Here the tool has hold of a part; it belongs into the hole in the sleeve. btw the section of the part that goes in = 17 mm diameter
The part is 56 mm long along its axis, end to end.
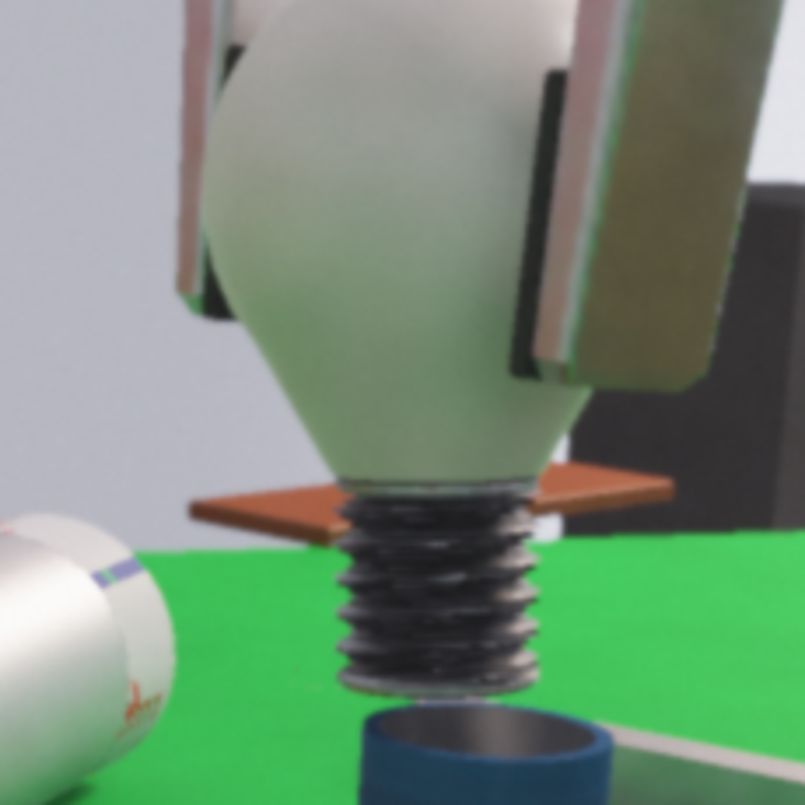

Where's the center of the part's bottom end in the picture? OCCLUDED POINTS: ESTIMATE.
[437, 684]

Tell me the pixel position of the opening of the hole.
[487, 730]

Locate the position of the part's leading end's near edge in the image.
[434, 699]

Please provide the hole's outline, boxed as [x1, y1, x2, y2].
[379, 705, 596, 757]

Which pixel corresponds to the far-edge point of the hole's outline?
[488, 706]

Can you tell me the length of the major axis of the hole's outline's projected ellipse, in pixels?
217 px

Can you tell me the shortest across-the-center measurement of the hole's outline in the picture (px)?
50 px

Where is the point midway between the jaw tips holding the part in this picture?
[423, 351]

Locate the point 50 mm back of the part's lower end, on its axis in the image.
[437, 37]

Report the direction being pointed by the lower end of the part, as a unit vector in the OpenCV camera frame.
[0.01, 0.97, 0.25]

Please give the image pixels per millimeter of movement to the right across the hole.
12.4

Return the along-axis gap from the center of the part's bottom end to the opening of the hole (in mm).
3.1 mm

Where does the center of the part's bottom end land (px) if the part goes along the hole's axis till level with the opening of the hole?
[434, 722]

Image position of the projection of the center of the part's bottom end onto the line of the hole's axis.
[490, 692]

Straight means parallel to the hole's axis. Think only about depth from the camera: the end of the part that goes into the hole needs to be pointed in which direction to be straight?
Away from the camera

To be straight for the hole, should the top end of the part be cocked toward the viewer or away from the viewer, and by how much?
Toward the viewer, 3°

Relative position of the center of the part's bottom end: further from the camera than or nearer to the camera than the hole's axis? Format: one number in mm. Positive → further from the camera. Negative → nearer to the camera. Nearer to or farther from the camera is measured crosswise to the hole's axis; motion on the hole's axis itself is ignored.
1.7

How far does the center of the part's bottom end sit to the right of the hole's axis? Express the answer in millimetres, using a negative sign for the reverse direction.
-4.3

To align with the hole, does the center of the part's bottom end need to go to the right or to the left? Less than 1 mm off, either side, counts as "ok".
Right
